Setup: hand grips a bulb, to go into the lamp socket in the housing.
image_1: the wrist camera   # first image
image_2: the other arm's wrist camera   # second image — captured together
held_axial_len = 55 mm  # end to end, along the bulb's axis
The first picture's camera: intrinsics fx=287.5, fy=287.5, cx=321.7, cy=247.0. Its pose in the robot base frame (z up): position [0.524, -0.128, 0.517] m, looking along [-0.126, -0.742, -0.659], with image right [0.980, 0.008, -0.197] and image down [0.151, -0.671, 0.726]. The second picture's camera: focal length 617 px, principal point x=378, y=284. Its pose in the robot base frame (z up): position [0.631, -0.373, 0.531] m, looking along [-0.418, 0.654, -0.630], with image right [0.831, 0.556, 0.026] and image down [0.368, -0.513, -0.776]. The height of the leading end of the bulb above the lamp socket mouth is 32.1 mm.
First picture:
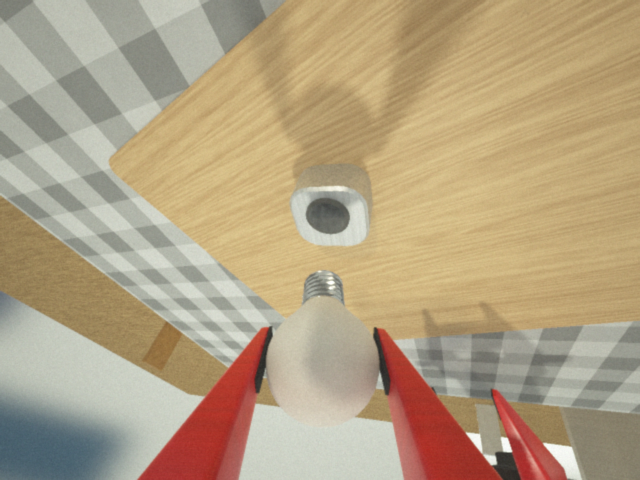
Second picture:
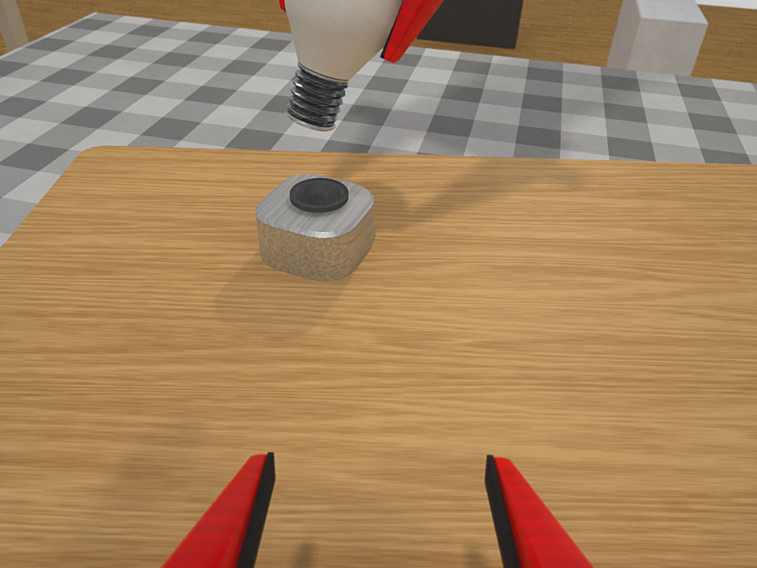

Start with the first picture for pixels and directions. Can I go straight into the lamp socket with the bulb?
No. Swing the bulb's rear end 7.6 degrees left and 17.7 degrees to the far side, pivoting on its leading end. Shift the bulb 5.9 mm left and 8.1 mm to the near side. Then guide it straight in.
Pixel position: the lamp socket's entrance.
x=327, y=218
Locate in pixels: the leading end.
x=323, y=284
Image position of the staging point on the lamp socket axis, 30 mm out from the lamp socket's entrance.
x=313, y=266
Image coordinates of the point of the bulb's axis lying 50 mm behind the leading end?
x=322, y=398
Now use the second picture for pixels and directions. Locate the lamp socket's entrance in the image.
x=319, y=192
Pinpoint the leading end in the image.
x=309, y=120
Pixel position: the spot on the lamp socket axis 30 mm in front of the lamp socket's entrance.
x=316, y=114
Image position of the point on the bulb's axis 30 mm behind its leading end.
x=337, y=25
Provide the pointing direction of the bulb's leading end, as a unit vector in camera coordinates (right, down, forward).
[-0.33, 0.81, 0.49]
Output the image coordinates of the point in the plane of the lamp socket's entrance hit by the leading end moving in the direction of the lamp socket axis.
x=313, y=207
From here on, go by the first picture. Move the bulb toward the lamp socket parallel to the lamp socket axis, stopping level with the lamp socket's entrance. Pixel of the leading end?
x=335, y=232
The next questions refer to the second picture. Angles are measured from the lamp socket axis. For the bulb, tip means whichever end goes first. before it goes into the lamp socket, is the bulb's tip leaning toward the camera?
yes
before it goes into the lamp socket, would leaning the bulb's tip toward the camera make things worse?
yes
